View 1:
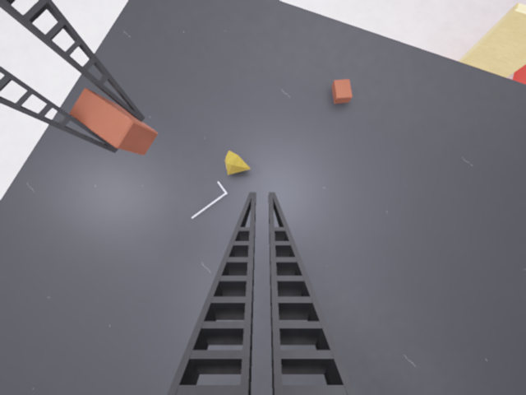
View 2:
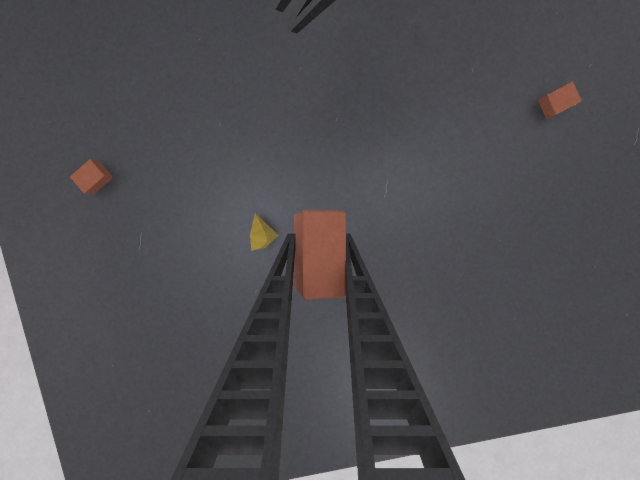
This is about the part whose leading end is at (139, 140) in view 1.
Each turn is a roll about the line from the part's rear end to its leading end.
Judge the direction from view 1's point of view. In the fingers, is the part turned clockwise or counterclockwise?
counterclockwise

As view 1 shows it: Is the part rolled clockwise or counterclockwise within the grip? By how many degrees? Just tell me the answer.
counterclockwise, 13°
